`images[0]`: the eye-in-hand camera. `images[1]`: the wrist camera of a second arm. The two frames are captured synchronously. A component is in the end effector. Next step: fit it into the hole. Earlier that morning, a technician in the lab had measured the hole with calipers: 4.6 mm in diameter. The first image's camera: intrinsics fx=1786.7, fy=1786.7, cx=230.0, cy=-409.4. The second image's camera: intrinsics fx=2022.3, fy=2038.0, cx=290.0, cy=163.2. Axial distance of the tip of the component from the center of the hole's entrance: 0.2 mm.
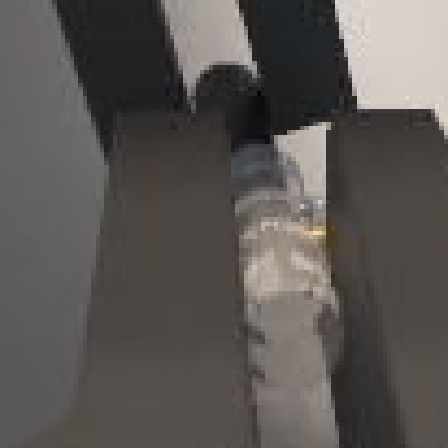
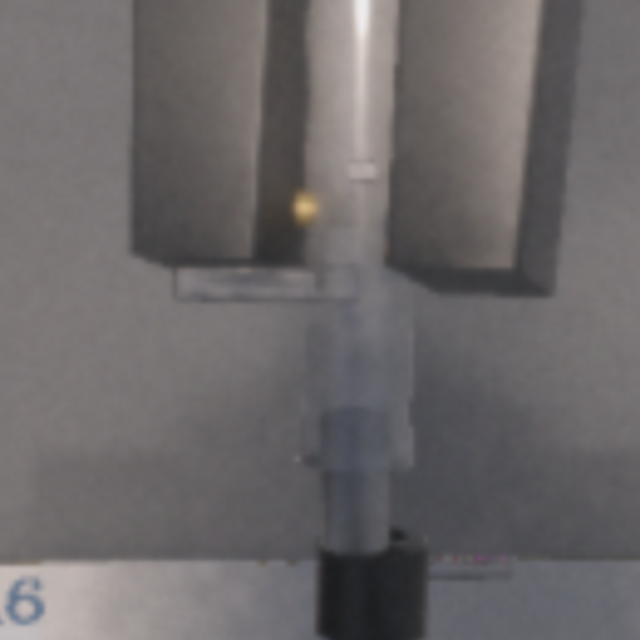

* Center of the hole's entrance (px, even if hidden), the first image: (249, 214)
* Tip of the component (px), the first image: (255, 167)
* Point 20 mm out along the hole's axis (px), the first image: (268, 312)
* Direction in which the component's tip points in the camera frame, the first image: [-0.05, 0.00, 1.00]
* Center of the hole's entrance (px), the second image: (373, 535)
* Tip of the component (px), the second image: (353, 545)
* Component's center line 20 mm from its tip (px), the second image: (359, 220)
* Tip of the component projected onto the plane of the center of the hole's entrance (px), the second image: (353, 548)
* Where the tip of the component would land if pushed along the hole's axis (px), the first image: (255, 167)
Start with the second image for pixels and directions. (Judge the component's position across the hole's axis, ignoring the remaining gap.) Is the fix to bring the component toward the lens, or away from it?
Away from the lens, 4 mm.
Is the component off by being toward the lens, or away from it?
Toward the lens, 4 mm.
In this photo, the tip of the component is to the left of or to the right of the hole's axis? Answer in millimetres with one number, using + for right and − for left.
-1
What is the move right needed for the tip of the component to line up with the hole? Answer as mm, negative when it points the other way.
+1
